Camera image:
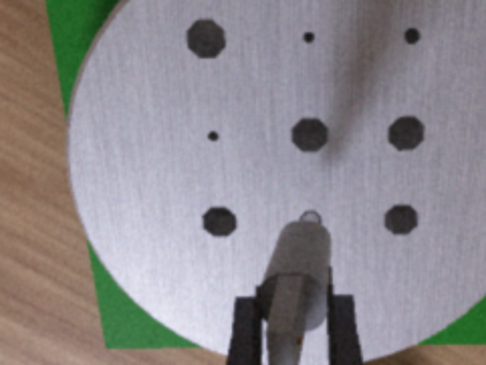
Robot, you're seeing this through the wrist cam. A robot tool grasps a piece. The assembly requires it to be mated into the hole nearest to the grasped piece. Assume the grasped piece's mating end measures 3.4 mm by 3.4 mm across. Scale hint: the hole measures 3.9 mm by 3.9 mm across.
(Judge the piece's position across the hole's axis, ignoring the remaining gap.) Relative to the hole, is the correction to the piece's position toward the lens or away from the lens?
Away from the lens

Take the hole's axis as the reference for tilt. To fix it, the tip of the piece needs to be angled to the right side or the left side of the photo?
It needs to be angled to the left side.
